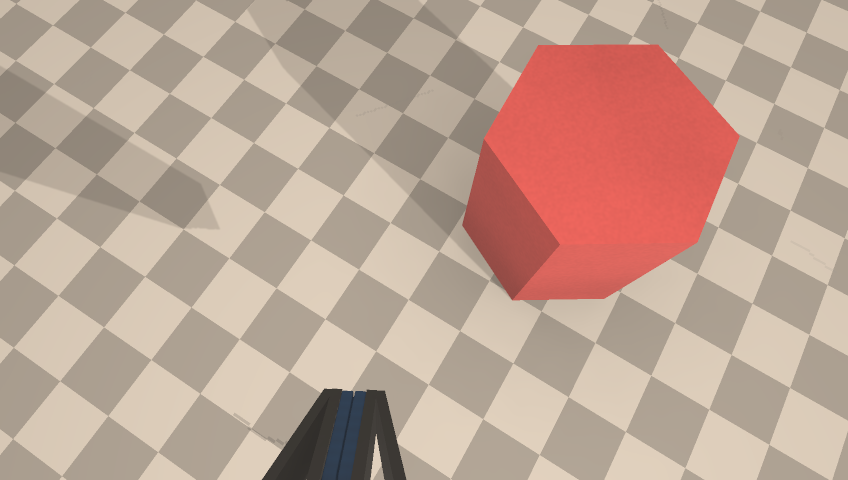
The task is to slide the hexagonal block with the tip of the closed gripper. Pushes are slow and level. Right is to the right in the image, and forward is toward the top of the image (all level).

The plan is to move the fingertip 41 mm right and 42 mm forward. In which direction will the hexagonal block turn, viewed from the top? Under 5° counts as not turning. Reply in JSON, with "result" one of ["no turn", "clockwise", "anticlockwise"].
{"result": "no turn"}

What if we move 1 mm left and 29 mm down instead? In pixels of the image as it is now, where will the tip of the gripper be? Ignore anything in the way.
(365, 408)
